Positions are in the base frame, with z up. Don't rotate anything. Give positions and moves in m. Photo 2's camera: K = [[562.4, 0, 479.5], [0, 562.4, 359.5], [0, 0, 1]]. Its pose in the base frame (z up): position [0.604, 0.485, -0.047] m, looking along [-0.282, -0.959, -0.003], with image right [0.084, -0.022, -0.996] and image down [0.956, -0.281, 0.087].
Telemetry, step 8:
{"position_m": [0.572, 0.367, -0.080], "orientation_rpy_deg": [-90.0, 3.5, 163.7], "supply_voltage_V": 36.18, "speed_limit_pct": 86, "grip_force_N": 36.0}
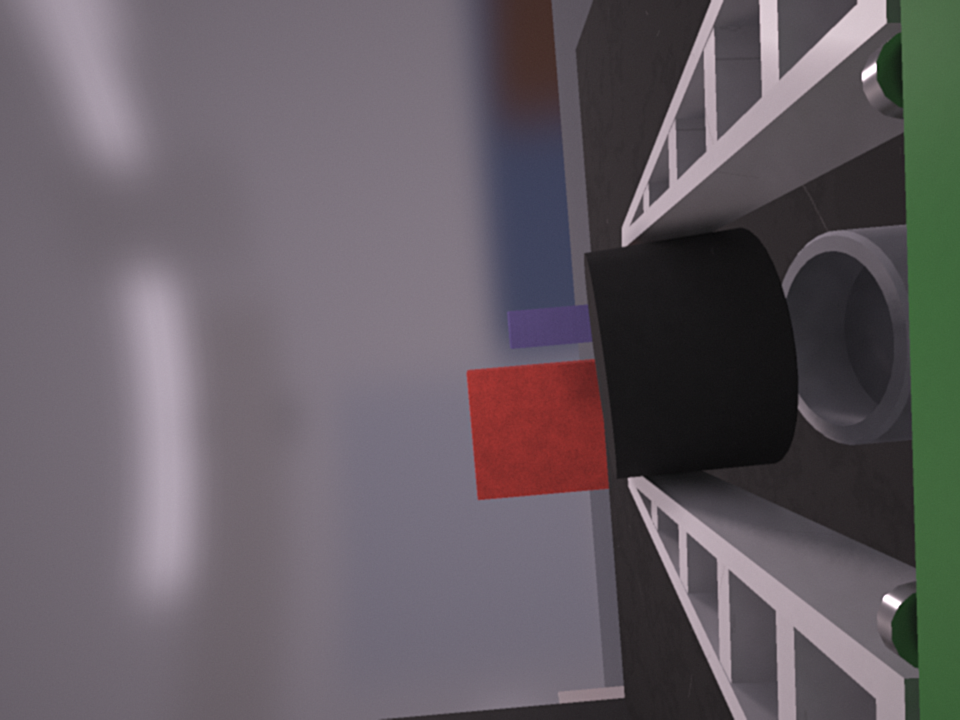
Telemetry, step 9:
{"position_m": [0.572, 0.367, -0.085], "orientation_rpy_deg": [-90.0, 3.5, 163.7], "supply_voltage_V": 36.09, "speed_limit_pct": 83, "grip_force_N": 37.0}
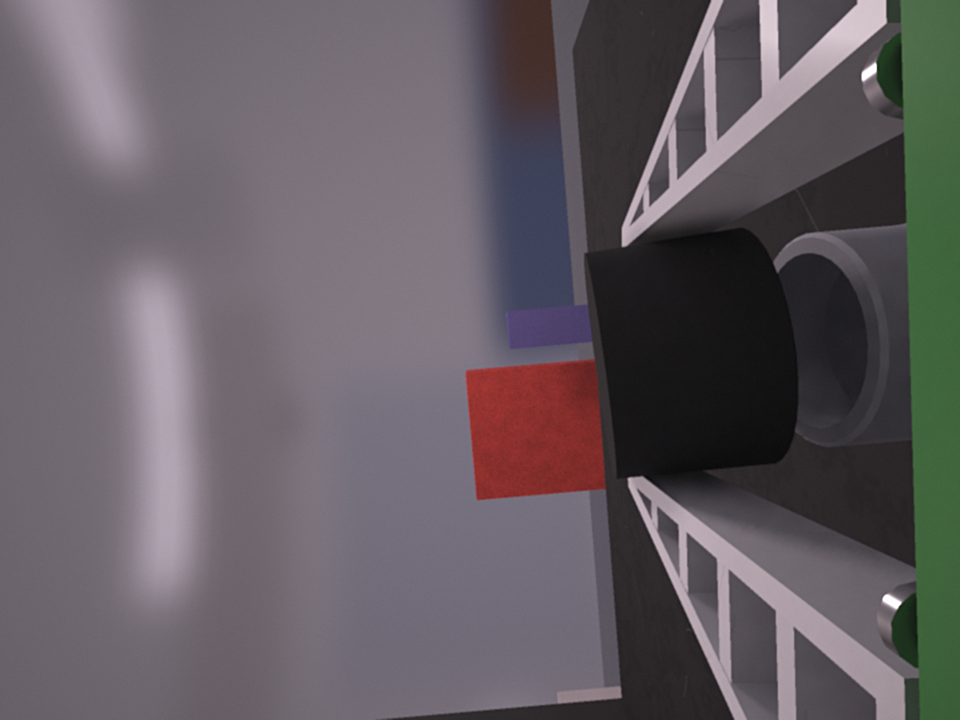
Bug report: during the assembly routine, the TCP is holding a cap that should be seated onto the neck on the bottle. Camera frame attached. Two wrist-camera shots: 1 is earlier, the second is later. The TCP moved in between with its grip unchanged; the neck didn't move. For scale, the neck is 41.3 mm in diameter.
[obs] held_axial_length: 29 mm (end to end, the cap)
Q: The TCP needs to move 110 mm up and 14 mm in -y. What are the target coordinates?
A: [0.572, 0.353, 0.025]
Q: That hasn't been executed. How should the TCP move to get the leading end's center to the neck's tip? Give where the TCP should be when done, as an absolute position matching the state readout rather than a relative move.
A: [0.572, 0.368, -0.096]
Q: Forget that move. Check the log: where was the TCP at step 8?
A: [0.572, 0.367, -0.080]
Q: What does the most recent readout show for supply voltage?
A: 36.09 V
